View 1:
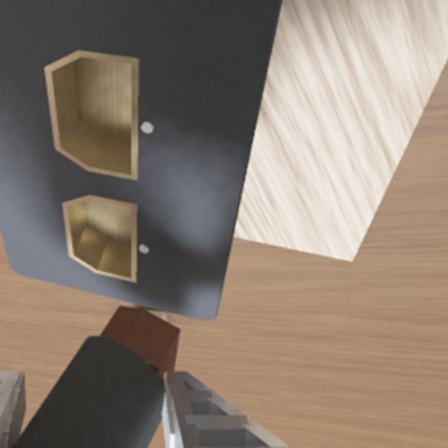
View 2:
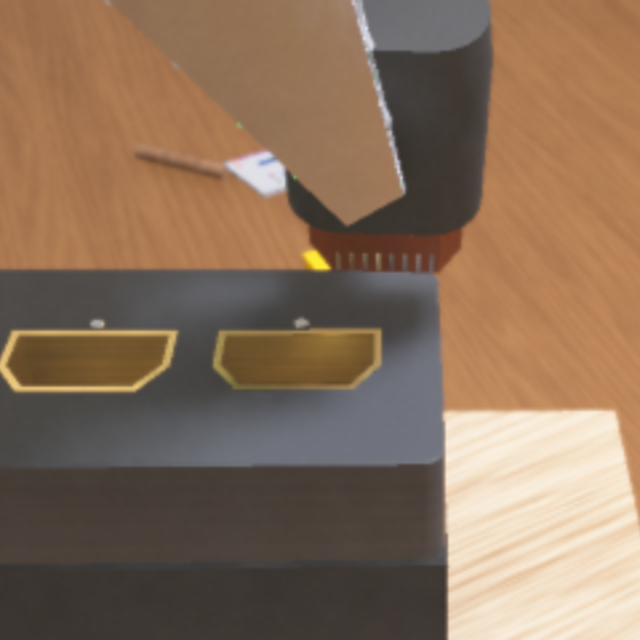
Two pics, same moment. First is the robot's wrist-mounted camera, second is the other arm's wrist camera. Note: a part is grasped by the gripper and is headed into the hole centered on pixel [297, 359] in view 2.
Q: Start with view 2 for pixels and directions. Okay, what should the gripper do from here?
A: Tilt the part's back end 15° to the far side, pivoting on its tip. Move the part 15.3 mm left and 12.6 mm to the near side. Then guide it straight in.
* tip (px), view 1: (147,340)
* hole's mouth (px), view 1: (100,238)
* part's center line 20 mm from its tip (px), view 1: (95,430)
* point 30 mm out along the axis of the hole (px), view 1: (47,372)
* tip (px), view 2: (386,240)
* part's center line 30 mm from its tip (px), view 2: (381,65)
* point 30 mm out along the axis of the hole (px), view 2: (275,170)
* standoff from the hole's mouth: 12.4 mm
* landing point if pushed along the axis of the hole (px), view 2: (388,310)
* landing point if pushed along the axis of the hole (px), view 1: (160,290)
